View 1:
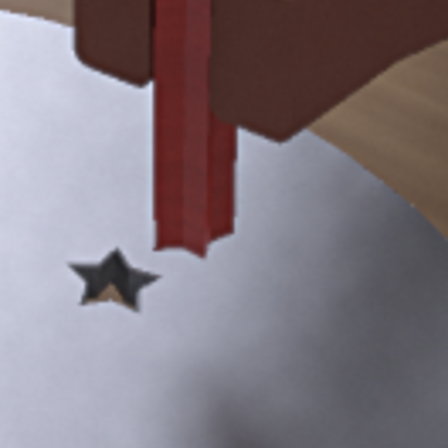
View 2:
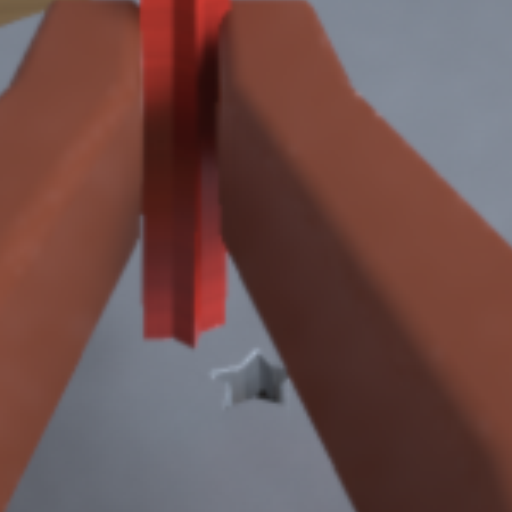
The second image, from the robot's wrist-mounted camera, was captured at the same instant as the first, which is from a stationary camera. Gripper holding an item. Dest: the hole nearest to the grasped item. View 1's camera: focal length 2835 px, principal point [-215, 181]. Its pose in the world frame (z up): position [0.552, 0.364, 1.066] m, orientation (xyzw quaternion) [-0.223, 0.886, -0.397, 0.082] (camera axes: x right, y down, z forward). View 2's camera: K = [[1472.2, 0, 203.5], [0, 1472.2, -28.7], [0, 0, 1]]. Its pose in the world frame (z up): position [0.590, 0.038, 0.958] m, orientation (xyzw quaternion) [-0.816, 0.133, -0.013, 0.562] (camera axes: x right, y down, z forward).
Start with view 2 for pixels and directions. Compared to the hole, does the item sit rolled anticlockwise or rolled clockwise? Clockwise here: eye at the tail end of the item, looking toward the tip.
clockwise
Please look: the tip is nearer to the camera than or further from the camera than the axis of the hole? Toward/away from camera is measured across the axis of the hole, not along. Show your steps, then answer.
View 2: tip at [180, 325], hole at [255, 379]
View 1: tip at [189, 235], hole at [113, 281]
Let g be the gap along the axis, d the offset away from view 2's camera, and s the offset to the right in view 2
s ≈ -6.6 mm
In view 2 it looks 6.1 mm out along the axis: 0.8 g + 0.6 d + 0.02 s = 6.1
In view 1 it looks 5.7 mm out along the axis: 0.73 g - 0.62 d + 0.3 s = 5.7
Solving: g = 9.1 mm, d = -1.7 mm
=> nearer
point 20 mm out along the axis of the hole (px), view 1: [136, 134]
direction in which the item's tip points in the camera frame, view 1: [0.07, 0.79, 0.60]
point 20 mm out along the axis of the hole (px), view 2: [231, 210]
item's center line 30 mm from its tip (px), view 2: [180, 47]
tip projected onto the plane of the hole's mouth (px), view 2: [192, 400]
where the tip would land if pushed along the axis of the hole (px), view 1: [177, 299]
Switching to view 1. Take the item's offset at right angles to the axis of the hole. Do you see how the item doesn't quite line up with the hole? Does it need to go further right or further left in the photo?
It needs to go further left.
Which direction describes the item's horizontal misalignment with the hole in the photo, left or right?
Right
